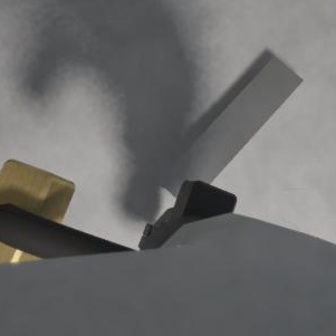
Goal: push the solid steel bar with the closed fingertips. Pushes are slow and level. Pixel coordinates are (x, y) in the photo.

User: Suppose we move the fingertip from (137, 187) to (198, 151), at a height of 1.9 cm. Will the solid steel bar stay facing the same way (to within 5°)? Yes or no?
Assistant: No
